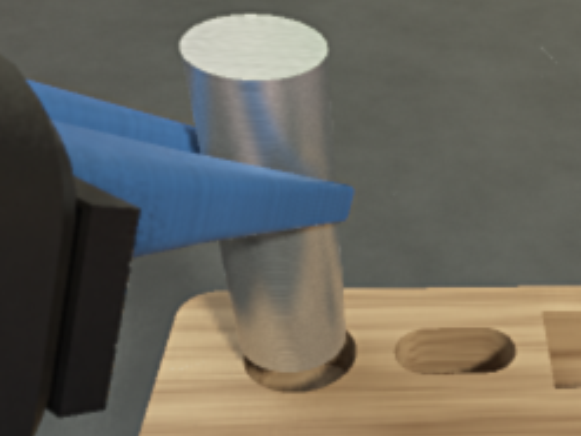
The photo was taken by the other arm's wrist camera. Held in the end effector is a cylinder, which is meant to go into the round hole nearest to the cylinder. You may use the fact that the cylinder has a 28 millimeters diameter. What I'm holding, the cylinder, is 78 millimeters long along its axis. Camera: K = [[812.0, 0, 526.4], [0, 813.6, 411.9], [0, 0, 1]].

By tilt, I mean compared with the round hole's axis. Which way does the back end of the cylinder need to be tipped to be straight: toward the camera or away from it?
The back end needs to be tipped away from the camera.

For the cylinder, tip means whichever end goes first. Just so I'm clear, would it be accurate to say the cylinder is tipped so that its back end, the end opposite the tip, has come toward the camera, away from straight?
Yes

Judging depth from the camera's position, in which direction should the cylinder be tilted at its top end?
Away from the camera's position

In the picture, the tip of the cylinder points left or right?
left

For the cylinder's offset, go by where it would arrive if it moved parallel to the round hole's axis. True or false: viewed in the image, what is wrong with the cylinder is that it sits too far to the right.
False

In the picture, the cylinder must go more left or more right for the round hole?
More right

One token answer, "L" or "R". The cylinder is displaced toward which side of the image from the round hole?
L
